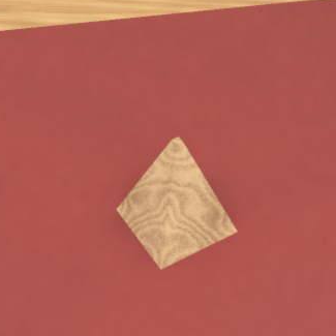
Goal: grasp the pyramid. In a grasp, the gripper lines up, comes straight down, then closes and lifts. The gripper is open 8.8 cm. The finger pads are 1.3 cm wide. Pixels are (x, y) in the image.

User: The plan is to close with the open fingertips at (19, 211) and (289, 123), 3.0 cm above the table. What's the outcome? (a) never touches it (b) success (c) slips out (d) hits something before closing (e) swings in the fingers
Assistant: b
